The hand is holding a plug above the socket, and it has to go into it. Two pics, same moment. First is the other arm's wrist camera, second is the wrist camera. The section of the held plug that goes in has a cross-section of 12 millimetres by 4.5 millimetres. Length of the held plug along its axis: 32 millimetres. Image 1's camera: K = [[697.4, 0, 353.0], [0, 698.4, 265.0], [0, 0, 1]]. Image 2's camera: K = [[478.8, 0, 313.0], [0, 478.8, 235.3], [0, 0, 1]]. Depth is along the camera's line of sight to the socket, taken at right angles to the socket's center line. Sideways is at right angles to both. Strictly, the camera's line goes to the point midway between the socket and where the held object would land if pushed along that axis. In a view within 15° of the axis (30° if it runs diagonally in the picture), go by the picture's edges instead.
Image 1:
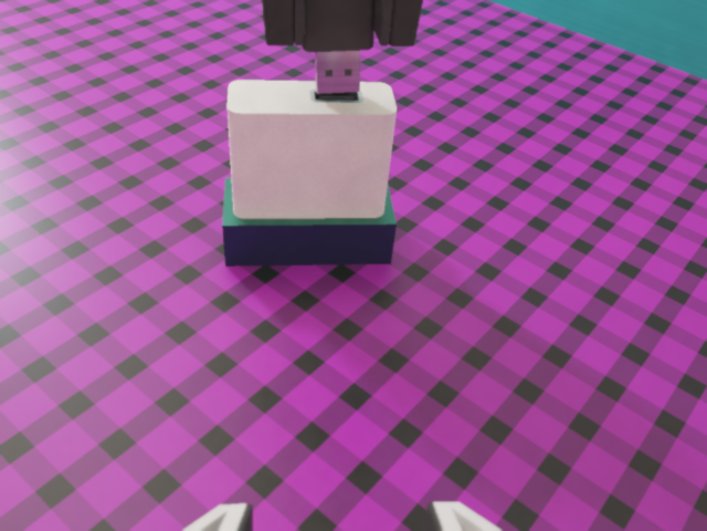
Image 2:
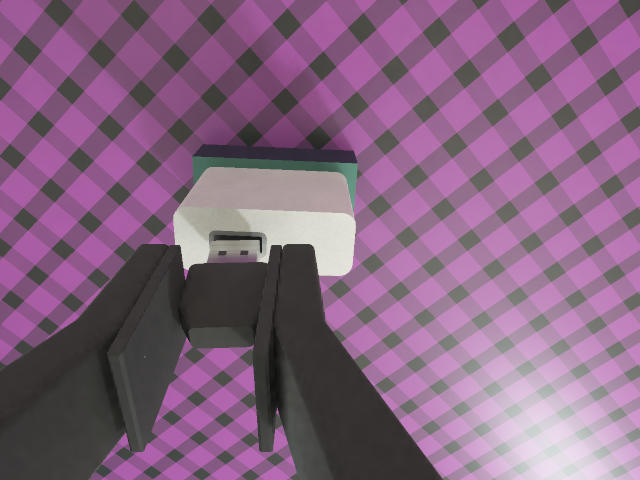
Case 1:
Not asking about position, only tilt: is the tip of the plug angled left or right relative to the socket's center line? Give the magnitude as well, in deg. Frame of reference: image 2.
Left, 5°

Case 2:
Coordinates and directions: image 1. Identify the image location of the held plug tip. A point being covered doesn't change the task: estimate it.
[337, 90]

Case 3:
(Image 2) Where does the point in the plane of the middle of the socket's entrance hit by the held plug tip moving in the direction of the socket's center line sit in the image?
[237, 244]

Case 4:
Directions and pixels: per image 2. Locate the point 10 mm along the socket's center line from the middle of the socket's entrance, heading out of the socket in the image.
[232, 262]

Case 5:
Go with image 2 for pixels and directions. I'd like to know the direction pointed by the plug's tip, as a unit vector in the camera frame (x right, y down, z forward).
[-0.04, -0.55, 0.83]

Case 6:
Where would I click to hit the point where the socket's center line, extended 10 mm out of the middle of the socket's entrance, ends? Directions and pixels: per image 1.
[338, 62]

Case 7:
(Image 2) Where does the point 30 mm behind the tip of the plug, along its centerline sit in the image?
[222, 331]

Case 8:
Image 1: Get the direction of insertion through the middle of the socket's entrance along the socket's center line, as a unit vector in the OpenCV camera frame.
[-0.07, 0.73, 0.68]

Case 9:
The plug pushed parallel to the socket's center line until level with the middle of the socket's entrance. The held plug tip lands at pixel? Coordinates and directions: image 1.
[337, 95]

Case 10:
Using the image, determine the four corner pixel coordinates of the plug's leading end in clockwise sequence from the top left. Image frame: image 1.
[315, 88], [357, 86], [360, 92], [316, 94]

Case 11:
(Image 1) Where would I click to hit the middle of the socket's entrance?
[336, 95]

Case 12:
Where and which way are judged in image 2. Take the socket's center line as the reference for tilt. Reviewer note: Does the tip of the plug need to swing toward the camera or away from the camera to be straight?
The tip needs to swing 8° away from the camera.

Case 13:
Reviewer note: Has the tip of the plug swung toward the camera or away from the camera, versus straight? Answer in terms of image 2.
The tip has swung 8° toward the camera.

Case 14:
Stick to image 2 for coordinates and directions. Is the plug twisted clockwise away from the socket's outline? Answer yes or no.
No

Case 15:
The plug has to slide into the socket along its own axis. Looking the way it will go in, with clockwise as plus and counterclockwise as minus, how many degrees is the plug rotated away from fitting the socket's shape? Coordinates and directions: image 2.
-3°

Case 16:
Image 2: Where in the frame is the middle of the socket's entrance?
[238, 244]

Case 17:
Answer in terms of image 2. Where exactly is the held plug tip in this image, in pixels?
[236, 247]

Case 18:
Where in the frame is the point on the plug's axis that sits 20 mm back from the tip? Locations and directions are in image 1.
[336, 16]

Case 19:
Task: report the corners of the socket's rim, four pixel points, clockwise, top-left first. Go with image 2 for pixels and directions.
[213, 234], [262, 236], [262, 253], [214, 251]
